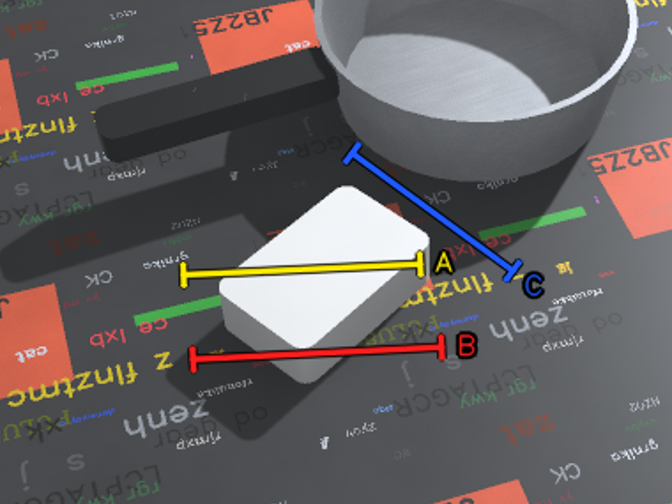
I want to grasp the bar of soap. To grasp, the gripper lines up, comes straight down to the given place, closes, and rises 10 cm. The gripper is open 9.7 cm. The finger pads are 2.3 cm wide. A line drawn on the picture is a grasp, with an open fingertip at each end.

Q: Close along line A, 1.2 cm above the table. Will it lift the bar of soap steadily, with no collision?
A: No
